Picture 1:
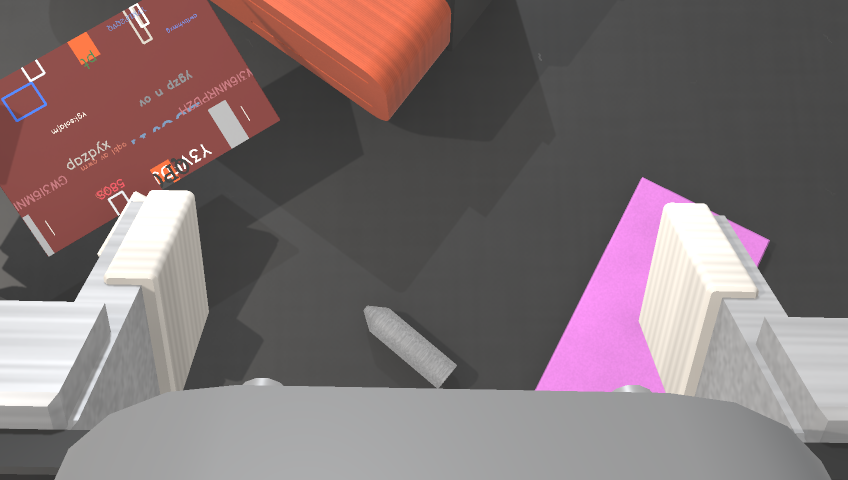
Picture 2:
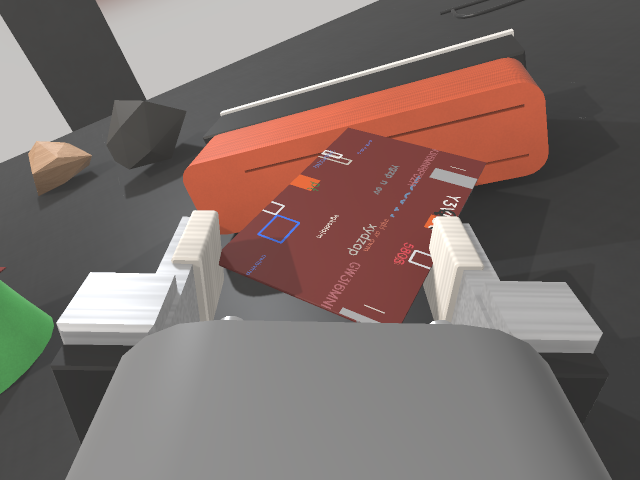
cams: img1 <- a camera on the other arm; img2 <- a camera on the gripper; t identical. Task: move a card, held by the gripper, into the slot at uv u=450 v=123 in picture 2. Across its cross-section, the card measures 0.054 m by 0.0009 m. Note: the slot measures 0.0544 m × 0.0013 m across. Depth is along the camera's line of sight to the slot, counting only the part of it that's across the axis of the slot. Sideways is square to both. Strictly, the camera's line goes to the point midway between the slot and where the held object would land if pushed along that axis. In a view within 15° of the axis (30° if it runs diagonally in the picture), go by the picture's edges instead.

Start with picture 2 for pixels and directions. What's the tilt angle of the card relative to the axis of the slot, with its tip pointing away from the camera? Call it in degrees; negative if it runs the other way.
-1
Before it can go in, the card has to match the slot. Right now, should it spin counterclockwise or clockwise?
counterclockwise
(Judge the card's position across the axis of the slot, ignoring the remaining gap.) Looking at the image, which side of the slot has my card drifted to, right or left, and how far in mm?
Left, 14.6 mm
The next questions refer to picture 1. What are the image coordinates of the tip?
(236, 47)
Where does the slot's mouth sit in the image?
(302, 37)
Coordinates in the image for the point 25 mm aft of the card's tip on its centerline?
(169, 86)
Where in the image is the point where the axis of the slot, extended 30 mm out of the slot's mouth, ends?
(245, 107)
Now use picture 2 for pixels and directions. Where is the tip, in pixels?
(413, 144)
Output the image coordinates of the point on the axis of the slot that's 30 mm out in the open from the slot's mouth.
(457, 155)
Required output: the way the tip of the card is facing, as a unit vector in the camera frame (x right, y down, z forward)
[0.48, -0.58, 0.66]
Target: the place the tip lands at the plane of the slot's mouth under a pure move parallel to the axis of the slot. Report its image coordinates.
(413, 128)
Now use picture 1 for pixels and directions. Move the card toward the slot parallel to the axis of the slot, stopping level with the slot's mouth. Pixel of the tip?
(267, 11)
